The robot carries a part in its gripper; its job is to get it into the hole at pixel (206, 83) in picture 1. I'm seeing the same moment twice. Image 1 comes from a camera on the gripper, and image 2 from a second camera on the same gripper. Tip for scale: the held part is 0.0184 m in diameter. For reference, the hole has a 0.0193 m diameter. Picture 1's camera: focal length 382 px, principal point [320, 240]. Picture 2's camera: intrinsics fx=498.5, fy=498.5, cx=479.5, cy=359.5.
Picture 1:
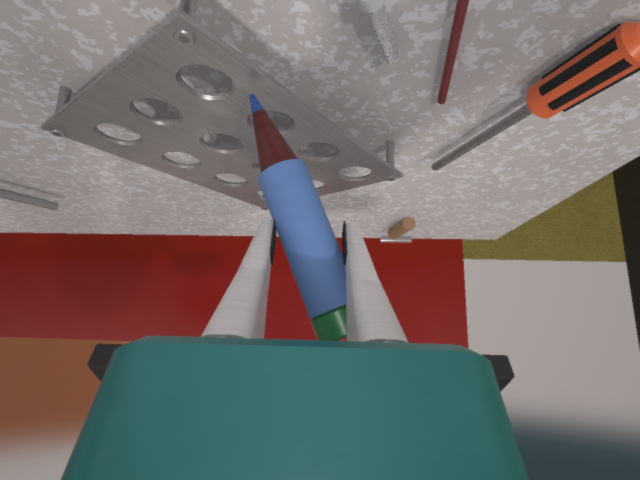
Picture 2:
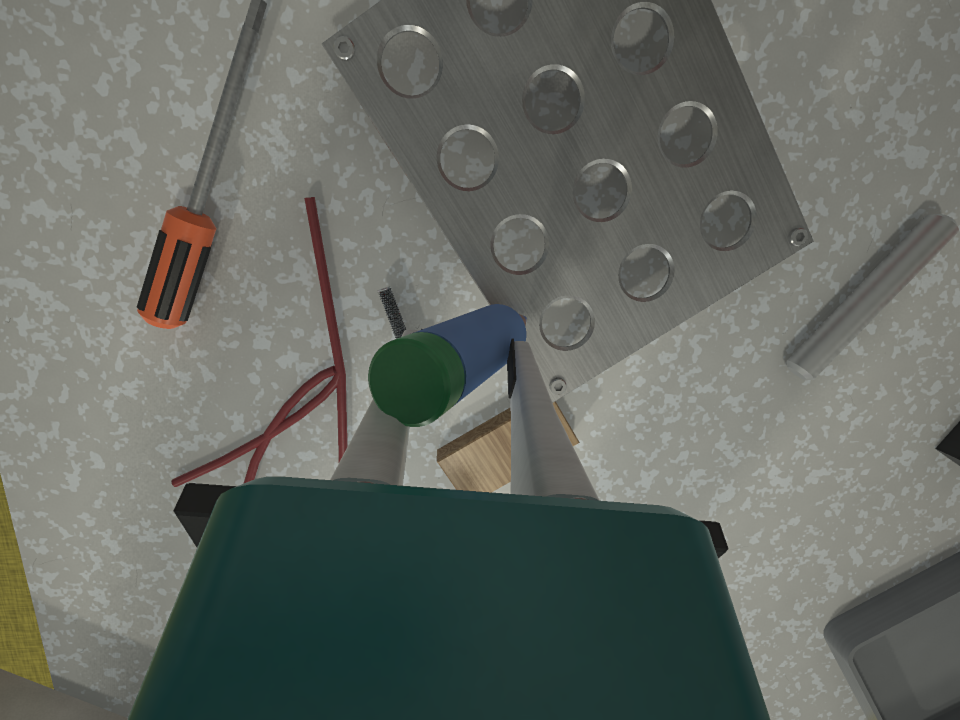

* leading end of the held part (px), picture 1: [251, 95]
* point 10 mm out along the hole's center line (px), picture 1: [203, 107]
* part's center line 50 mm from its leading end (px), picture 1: [297, 211]
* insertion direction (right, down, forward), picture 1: [0.03, -0.97, 0.22]
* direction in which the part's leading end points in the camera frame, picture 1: [-0.36, -0.91, 0.20]
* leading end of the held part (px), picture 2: [524, 318]
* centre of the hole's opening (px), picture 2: [567, 323]
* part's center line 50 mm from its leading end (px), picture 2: [481, 342]
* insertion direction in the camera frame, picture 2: [-0.07, -0.26, 0.96]
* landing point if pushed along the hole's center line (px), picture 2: [522, 316]
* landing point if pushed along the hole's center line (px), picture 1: [252, 86]
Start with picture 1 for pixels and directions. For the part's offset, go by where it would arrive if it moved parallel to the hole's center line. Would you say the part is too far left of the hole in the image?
No
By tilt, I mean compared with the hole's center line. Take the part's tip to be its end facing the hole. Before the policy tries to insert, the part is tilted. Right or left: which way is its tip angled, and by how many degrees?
Left, 22 degrees
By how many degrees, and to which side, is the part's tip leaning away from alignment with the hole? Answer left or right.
22 degrees, left
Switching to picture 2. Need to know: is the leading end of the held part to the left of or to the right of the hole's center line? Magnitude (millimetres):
left, 17.3 mm
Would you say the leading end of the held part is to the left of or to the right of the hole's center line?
left
